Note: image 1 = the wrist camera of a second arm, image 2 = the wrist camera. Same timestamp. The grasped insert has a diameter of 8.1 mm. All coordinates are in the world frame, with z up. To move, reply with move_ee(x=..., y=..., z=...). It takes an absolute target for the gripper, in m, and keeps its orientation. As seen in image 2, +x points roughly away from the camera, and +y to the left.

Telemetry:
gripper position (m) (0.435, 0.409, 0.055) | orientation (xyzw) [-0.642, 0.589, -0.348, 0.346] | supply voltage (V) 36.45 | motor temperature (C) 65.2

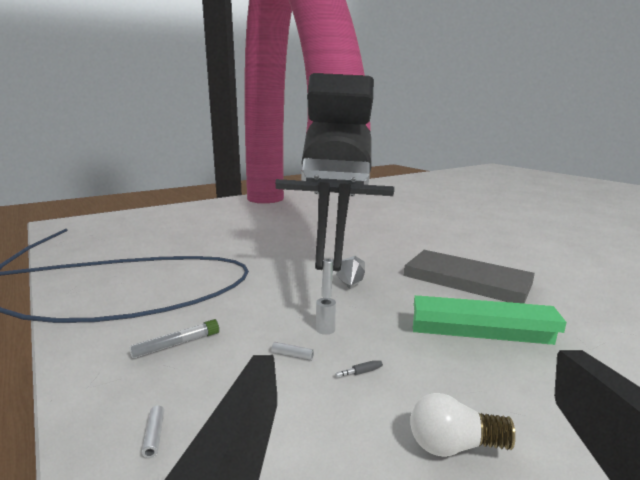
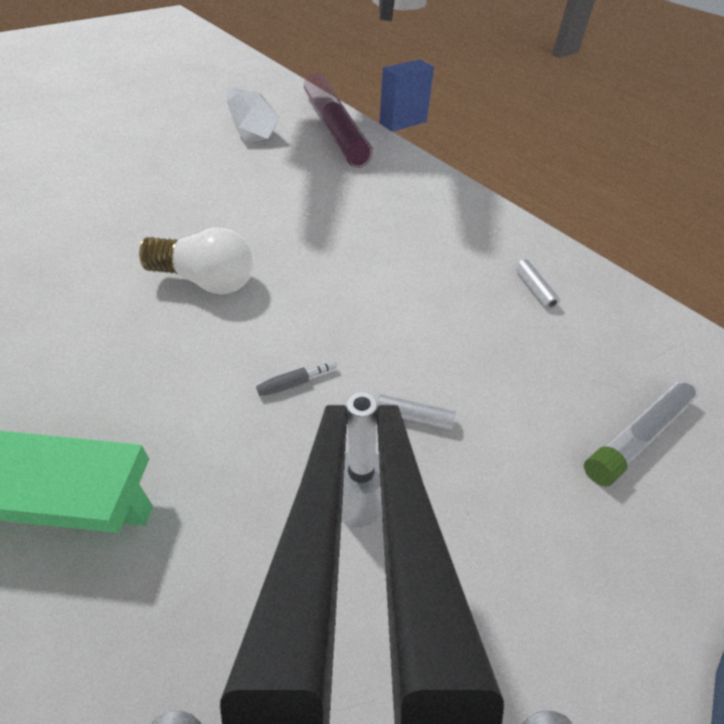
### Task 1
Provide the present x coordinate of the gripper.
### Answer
0.435 m
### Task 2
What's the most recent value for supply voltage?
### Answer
36.45 V
